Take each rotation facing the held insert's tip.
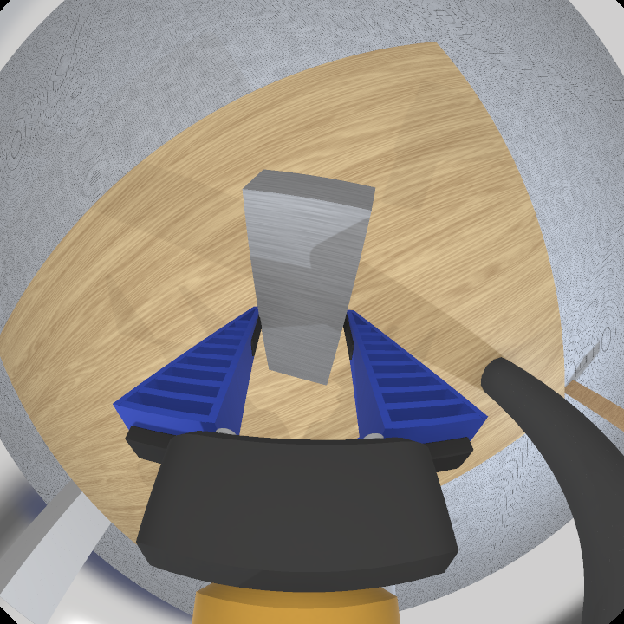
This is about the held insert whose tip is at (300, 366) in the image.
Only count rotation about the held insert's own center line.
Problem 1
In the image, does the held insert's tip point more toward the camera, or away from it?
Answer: Away

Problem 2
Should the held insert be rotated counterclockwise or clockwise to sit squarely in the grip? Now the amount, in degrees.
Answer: Clockwise, 14 deg

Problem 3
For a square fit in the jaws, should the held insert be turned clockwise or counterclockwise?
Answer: Clockwise
